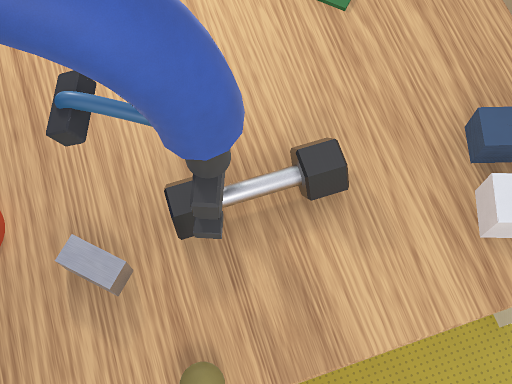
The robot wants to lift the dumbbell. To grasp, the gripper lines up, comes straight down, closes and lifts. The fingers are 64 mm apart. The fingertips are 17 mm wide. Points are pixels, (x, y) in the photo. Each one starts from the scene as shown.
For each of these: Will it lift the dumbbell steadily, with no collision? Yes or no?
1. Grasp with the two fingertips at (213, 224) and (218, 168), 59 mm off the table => No
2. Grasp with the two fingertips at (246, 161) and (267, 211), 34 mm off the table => No
